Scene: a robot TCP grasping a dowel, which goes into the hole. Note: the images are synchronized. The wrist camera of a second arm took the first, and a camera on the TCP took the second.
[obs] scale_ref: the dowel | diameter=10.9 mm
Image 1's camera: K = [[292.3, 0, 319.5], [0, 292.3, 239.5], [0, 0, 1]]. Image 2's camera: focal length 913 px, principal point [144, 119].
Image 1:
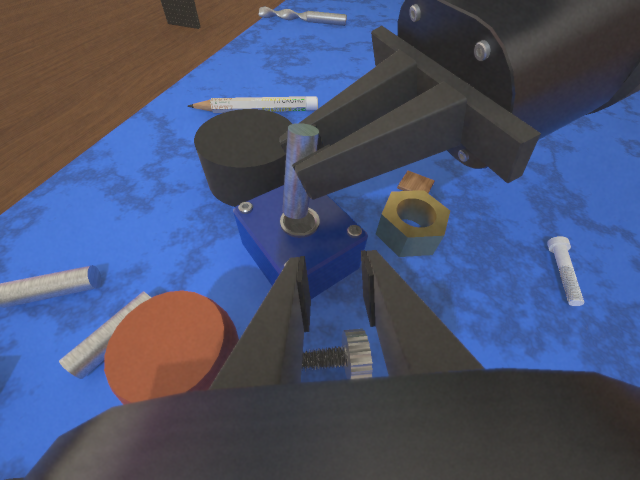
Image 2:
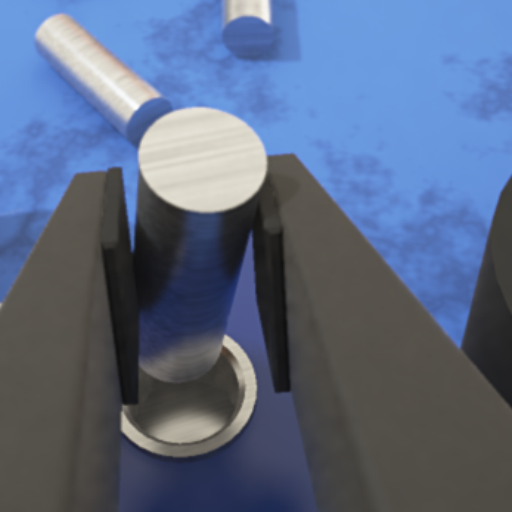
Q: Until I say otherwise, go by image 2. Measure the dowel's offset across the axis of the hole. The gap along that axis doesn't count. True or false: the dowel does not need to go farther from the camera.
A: True

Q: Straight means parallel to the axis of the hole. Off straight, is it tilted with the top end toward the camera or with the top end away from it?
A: Top toward

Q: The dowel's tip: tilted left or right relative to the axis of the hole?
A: left

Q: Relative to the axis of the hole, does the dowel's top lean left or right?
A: right

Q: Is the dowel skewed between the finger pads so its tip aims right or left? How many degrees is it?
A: 7 degrees left
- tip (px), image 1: [295, 210]
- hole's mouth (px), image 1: [299, 220]
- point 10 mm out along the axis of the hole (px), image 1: [299, 204]
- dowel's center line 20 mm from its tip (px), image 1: [299, 169]
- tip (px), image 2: [175, 337]
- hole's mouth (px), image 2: [181, 386]
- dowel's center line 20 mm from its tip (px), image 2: [188, 249]
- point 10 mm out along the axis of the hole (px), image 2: [175, 338]
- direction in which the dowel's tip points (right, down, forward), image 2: [-0.04, 0.62, 0.78]
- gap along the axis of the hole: 7 mm
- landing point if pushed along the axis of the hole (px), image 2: [179, 370]
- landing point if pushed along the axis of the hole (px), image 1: [295, 221]

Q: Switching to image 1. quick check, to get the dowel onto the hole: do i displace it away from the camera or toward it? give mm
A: away from the camera, 1 mm
